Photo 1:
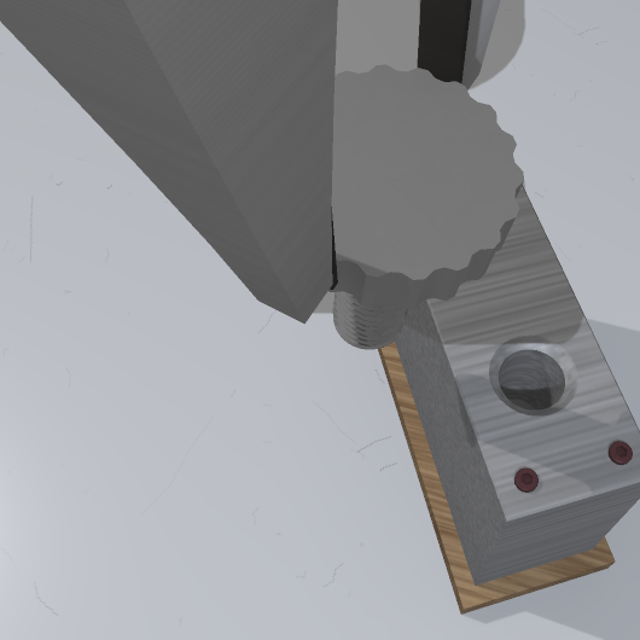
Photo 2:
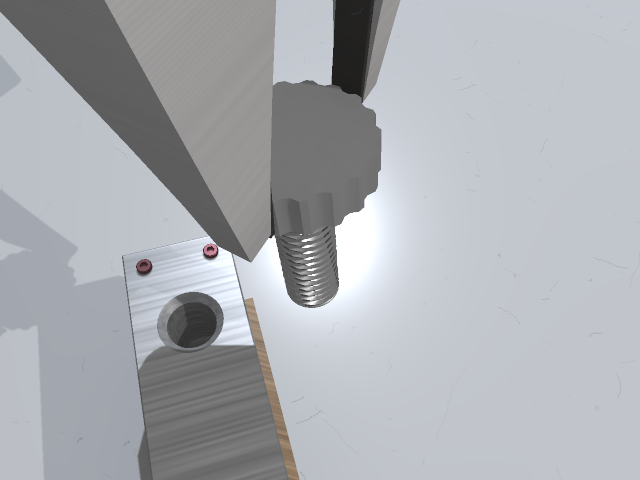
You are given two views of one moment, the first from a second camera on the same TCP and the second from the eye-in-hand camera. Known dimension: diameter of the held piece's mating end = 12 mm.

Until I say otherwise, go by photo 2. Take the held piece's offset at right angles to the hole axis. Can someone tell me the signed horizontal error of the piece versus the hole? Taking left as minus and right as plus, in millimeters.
+29.5 mm
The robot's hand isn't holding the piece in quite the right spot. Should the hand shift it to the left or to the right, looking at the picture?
It should shift it to the left.
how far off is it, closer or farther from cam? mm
closer, 7.4 mm
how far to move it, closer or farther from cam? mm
farther, 7.4 mm
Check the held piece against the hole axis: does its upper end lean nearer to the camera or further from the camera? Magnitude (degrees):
Further, 7.6 degrees
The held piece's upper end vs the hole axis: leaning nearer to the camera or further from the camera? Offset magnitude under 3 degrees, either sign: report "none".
Further
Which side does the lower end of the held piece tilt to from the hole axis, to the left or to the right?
Right
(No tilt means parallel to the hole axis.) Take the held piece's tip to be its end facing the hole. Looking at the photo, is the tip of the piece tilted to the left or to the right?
To the right.
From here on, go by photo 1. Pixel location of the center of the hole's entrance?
[533, 374]
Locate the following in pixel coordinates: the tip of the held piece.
[368, 317]
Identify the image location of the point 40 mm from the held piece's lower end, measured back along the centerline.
[395, 184]
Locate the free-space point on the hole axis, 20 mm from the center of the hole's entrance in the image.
[553, 321]
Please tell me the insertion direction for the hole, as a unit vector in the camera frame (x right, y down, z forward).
[-0.02, 0.52, 0.85]
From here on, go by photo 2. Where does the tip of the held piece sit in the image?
[312, 286]
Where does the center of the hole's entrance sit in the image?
[190, 321]
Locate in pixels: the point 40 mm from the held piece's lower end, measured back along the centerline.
[293, 153]
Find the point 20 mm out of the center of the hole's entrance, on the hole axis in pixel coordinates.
[175, 285]
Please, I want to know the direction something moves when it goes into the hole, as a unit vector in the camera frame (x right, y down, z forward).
[-0.02, 0.52, 0.85]
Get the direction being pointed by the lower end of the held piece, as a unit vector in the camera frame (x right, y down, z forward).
[0.07, 0.61, 0.79]
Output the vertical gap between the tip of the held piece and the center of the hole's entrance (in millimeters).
20.5 mm
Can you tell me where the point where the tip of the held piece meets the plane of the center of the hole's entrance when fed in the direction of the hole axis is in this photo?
[311, 323]
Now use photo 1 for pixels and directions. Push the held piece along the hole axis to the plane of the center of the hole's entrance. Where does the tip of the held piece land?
[369, 372]
